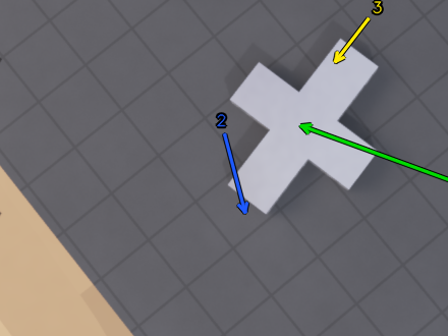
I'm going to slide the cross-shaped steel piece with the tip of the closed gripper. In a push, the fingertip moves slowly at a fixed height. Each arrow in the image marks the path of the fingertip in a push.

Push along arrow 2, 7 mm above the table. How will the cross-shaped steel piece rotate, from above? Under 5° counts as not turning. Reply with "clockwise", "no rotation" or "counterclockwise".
counterclockwise

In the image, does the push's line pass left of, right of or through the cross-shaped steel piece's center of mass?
Left of it

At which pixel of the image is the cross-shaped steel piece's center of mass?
[303, 126]

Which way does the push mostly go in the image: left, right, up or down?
down

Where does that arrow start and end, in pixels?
From [224, 134] to [244, 212]
